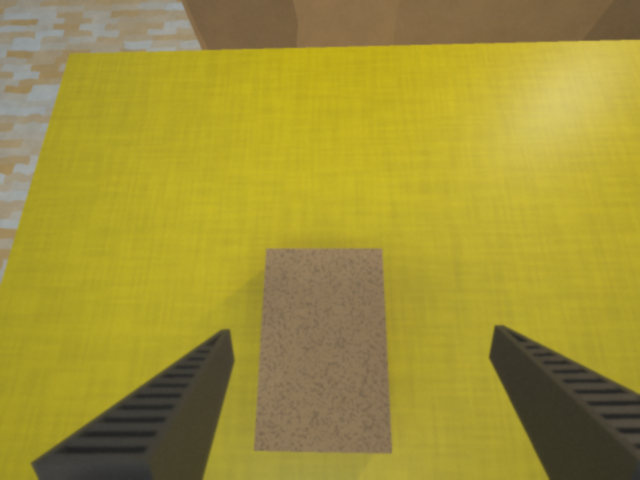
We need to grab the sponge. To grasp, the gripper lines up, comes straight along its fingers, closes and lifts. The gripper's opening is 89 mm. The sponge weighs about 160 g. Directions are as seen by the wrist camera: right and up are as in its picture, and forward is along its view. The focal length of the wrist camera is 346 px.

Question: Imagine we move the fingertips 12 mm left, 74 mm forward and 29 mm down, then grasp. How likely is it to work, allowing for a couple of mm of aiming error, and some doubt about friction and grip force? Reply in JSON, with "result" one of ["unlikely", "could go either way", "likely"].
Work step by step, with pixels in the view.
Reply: Open fingertips: (244, 355) and (403, 353)
Their height above the table: 14 mm
Way in: clear.
The fingers overlap it by 24 mm from their tips.
Width at the pads: 66 mm
Once gripped, the pads press on it head-on.
Weight: about 160 g
Center of mass: (323, 342)
The pads can hold that.
Answer: {"result": "likely"}
